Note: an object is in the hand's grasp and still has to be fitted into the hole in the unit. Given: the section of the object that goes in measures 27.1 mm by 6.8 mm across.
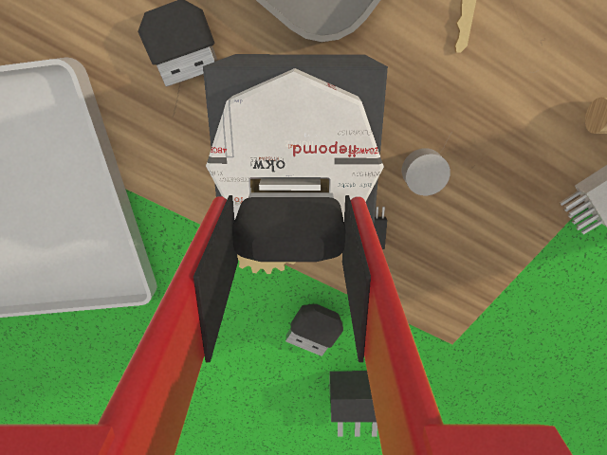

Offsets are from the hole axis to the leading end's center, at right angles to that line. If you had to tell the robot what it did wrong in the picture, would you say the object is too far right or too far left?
I'd say it's too far right.
